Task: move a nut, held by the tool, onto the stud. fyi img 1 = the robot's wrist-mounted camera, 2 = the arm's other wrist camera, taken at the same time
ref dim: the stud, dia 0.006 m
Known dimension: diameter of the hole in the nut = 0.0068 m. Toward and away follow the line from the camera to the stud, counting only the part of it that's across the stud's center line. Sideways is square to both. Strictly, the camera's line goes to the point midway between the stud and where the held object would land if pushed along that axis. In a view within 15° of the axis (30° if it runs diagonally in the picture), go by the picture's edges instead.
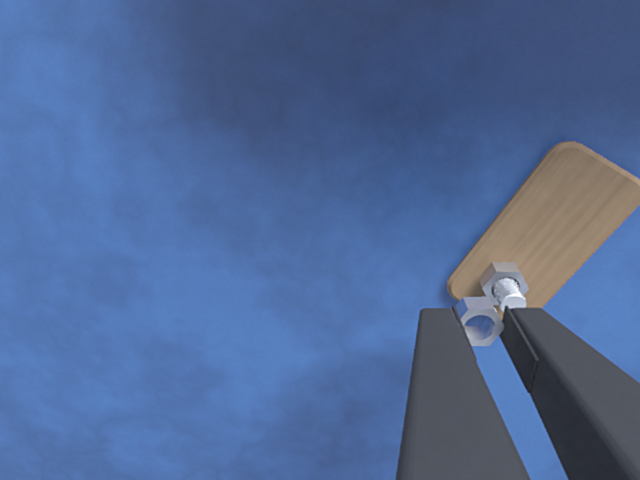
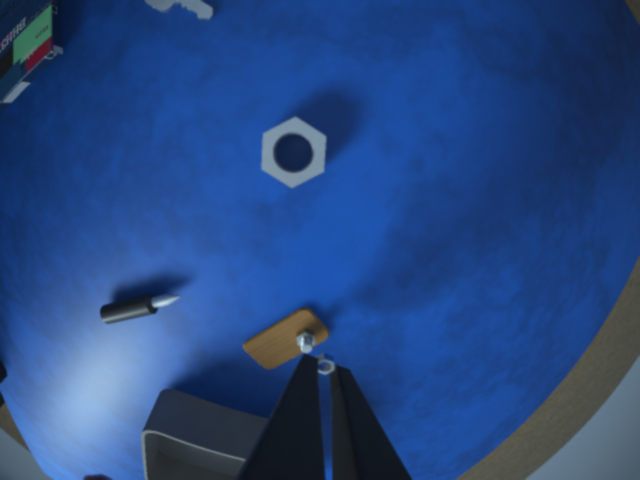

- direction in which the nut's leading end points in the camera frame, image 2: [-0.01, -0.30, 0.95]
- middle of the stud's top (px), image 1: (513, 305)
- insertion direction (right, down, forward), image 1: [0.08, -0.45, 0.89]
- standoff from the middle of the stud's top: 4 mm
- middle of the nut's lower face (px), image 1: (472, 314)
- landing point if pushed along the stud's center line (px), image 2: (323, 354)
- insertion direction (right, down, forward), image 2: [-0.07, -0.31, 0.95]
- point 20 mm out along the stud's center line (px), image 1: (541, 364)
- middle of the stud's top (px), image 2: (306, 348)
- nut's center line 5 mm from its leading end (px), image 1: (479, 327)
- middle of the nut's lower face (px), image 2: (324, 360)

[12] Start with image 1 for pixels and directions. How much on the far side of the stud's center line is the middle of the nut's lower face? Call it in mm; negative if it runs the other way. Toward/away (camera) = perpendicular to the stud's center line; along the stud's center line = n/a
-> -5

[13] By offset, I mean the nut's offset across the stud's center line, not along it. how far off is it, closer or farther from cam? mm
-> closer, 5 mm
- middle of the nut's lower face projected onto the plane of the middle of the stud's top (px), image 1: (469, 302)
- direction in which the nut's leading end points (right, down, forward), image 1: [0.02, -0.44, 0.90]
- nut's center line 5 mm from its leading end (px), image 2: (324, 366)
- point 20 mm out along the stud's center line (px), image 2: (308, 375)

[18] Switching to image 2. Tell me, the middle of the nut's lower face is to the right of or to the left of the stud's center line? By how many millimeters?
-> 9 mm right
